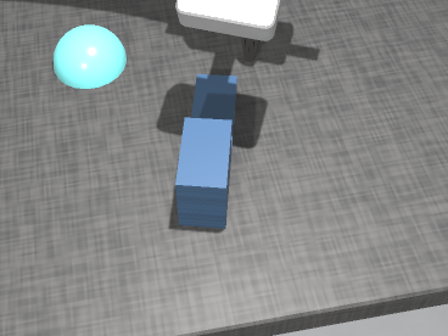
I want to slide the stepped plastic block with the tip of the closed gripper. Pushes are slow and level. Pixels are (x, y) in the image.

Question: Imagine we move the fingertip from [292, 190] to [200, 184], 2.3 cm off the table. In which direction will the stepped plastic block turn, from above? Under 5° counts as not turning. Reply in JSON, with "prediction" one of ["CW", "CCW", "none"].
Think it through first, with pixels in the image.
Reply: In the image, it goes mostly left.
The center of mass is at [207, 157].
The push's line passes below the center of mass.
Pushing left, below the center of mass, turns it clockwise.
Answer: {"prediction": "CW"}
